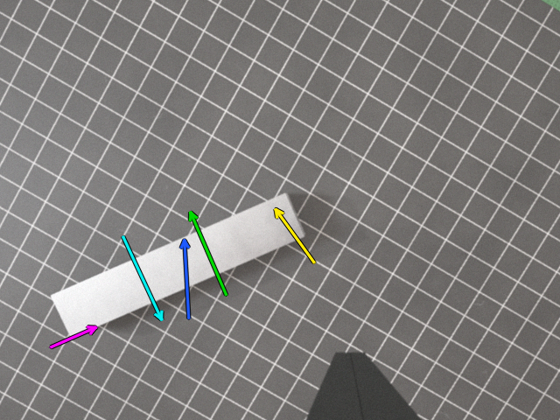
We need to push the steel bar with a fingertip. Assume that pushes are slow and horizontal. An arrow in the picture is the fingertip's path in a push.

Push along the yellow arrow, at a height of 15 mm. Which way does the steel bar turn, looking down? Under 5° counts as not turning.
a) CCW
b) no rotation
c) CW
a
